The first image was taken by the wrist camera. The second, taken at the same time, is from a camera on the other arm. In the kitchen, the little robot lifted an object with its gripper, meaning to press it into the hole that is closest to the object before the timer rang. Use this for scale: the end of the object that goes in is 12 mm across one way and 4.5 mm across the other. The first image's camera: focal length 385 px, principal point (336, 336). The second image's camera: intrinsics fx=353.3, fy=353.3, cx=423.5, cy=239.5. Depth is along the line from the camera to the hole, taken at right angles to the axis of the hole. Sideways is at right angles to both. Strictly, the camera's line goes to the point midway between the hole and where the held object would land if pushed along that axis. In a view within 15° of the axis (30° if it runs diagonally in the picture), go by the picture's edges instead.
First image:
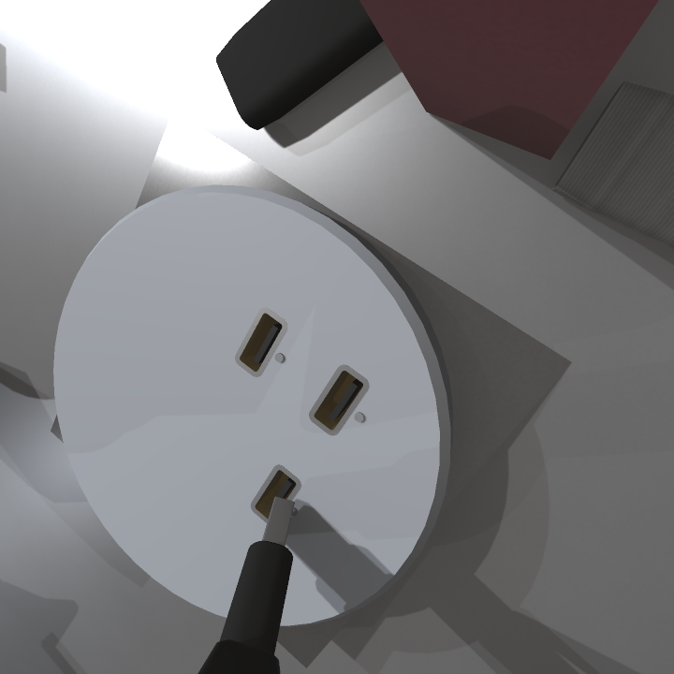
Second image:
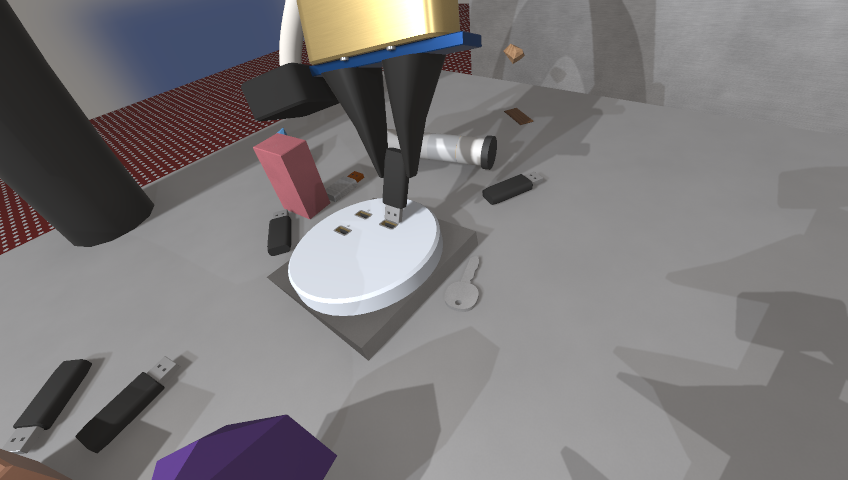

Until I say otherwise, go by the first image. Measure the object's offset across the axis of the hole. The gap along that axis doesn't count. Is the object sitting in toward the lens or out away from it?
out
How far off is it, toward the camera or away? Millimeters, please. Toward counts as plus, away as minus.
-1.6 mm
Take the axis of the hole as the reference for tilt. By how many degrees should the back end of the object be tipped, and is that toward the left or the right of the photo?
21°, toward the left.
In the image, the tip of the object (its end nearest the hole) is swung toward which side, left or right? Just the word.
left
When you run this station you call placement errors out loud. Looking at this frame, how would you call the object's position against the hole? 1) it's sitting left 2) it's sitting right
2
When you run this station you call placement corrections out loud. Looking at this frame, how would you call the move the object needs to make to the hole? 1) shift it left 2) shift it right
1
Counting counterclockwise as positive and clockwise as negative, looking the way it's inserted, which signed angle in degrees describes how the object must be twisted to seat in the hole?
-13°
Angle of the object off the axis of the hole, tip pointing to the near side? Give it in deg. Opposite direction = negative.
6
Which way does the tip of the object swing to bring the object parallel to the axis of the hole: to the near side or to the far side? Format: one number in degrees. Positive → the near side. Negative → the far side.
-6
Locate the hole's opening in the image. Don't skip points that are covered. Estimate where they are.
(275, 495)
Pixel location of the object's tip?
(279, 516)
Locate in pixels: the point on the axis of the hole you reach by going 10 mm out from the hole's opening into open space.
(251, 521)
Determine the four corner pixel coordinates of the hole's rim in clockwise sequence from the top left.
(279, 468), (297, 483), (271, 521), (254, 507)
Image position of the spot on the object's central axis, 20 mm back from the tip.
(254, 612)
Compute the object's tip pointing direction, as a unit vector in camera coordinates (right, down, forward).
[0.09, -0.43, 0.90]
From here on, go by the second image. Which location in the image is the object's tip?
(393, 220)
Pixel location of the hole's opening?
(388, 224)
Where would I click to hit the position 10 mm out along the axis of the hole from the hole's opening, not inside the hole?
(384, 213)
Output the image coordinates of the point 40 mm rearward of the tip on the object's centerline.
(397, 165)
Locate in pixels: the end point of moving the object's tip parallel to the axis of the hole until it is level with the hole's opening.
(393, 222)
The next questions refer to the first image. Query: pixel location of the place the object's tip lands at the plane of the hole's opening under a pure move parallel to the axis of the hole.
(283, 511)
